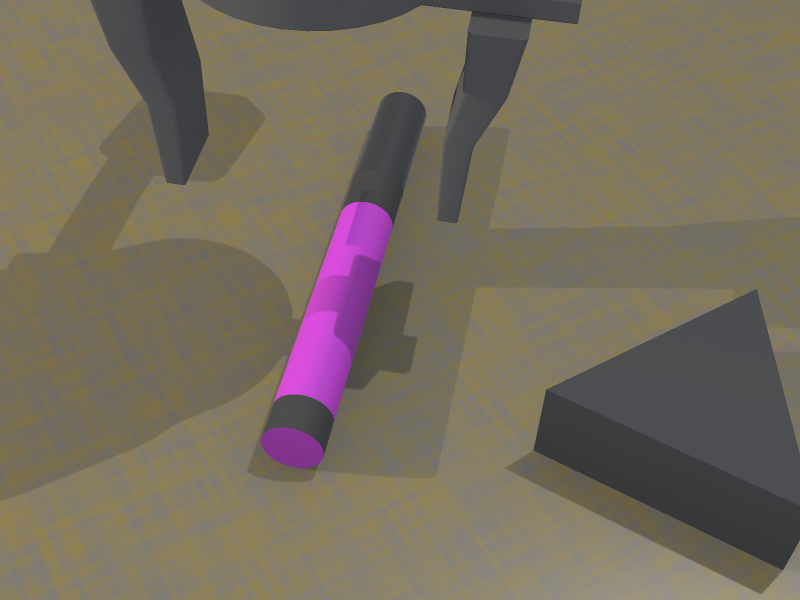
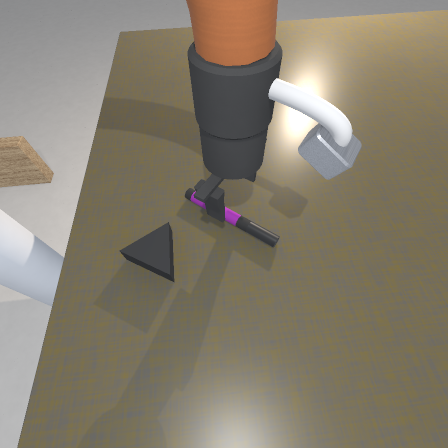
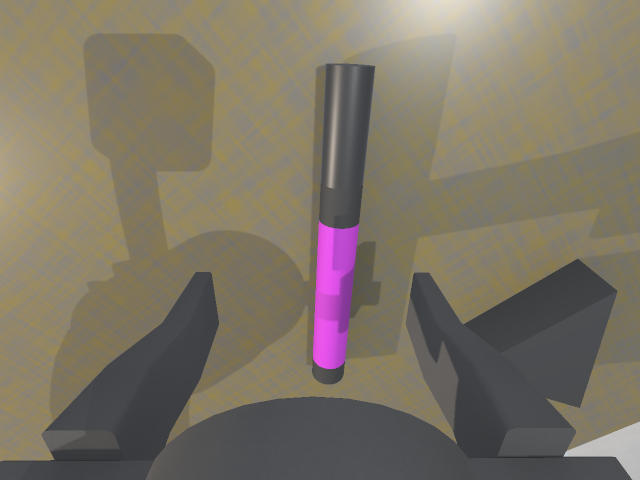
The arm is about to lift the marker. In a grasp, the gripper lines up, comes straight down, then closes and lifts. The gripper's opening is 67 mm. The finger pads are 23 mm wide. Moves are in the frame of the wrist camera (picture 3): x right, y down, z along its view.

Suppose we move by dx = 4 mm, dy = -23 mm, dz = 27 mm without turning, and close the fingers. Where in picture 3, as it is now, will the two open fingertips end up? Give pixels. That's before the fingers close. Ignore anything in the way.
(242, 234) and (402, 235)

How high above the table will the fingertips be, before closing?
3 mm

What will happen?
It's held firmly, and lifts cleanly.

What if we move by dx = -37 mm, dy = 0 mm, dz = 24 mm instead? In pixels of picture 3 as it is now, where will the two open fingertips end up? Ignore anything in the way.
(142, 289) and (306, 289)

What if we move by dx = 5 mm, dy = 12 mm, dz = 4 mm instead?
(232, 331) and (419, 331)

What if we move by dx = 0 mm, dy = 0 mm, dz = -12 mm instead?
(204, 306) and (418, 306)

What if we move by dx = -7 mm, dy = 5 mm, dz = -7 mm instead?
(186, 319) and (392, 319)

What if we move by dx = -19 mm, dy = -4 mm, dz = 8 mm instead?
(171, 286) and (353, 286)

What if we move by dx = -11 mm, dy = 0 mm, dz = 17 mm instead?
(200, 293) and (371, 293)
